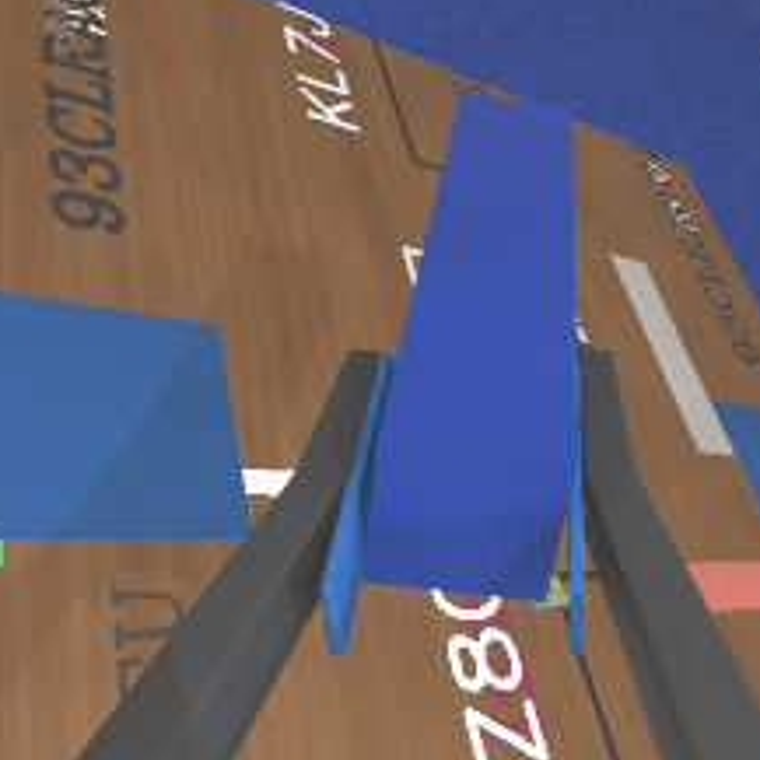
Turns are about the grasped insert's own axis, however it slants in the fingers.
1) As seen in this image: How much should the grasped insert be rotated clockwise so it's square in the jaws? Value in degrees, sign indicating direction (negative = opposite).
-10
